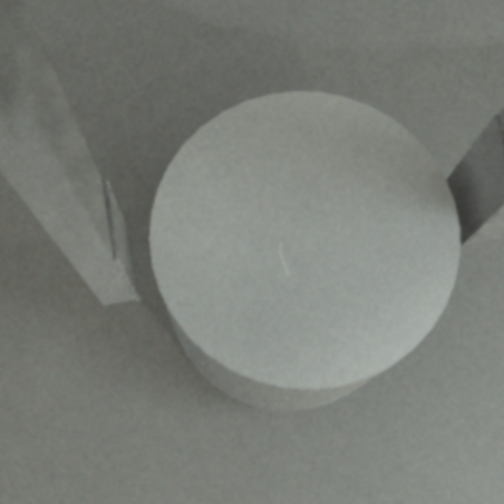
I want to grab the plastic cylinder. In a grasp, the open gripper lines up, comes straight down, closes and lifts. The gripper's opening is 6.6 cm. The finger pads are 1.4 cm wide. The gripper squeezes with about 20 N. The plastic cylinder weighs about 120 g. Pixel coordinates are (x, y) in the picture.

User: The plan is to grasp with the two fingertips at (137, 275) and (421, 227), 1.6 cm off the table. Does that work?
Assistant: Yes.
